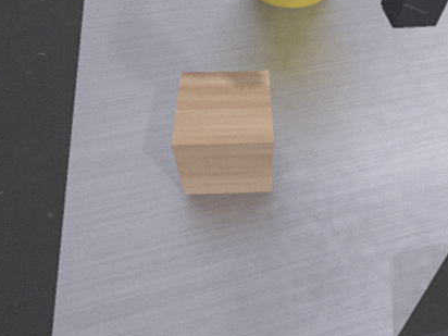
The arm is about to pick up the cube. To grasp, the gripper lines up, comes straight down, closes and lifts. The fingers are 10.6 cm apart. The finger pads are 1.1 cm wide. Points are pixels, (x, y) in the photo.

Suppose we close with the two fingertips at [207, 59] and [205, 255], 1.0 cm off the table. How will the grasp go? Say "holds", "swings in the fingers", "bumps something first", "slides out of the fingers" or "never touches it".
holds
